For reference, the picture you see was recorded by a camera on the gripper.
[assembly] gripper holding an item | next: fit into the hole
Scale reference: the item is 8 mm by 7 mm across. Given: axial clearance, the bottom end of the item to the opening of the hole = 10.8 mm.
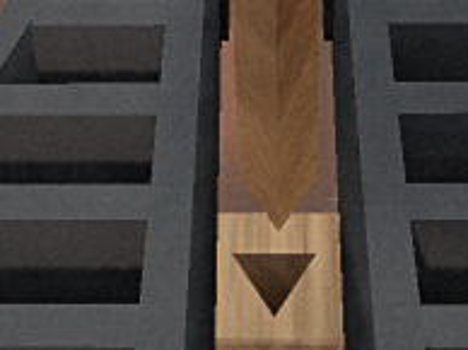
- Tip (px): [278, 196]
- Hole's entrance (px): [274, 274]
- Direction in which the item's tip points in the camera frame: [0.04, 0.78, 0.63]
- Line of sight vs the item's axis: 39°
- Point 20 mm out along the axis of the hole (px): [272, 151]
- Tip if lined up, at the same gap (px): [273, 210]
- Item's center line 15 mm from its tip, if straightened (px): [277, 96]
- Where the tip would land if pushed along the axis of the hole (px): [279, 260]
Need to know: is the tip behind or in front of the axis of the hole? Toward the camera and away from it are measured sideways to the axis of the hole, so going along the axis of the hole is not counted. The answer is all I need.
Behind
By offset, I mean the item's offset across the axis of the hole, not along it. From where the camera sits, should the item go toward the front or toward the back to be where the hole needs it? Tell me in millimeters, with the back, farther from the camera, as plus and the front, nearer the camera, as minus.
-1.7 mm
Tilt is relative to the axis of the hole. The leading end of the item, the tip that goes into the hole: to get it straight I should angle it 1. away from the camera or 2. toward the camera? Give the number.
1
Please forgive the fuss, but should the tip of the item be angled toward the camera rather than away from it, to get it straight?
No
